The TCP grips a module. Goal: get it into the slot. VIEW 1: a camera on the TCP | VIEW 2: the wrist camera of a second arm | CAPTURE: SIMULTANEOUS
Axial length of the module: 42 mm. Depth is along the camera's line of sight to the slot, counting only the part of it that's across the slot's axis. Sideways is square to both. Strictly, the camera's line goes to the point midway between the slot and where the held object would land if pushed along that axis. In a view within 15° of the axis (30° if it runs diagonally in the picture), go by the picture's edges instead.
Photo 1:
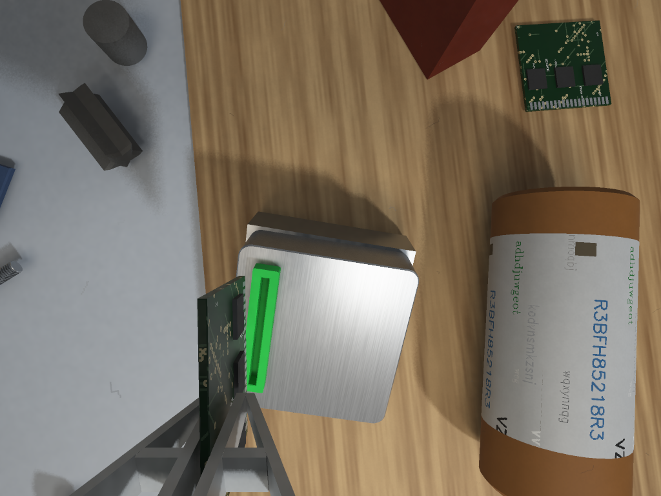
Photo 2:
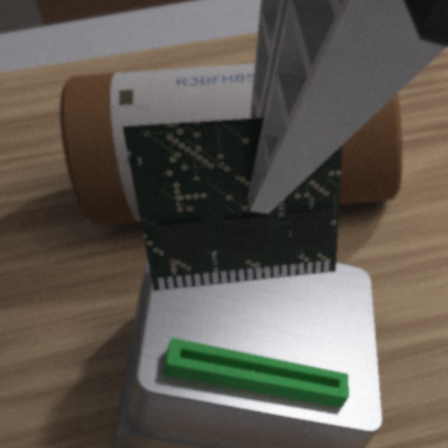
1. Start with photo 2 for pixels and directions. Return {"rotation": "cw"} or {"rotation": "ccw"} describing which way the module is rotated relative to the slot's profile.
{"rotation": "ccw"}
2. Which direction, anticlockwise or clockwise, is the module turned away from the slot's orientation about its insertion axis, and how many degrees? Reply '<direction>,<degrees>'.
anticlockwise,10
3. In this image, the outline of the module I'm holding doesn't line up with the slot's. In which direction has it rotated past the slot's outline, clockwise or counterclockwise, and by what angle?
Counterclockwise, 10°.
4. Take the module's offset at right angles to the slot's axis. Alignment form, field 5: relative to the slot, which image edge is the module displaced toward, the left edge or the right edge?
Left edge
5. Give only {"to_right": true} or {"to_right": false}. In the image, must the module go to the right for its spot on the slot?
{"to_right": true}
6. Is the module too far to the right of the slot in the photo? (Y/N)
N
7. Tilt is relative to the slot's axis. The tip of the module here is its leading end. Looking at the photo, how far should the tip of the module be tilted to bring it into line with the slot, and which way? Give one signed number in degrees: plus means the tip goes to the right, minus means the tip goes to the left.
-17°
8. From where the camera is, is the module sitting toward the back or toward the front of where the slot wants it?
front
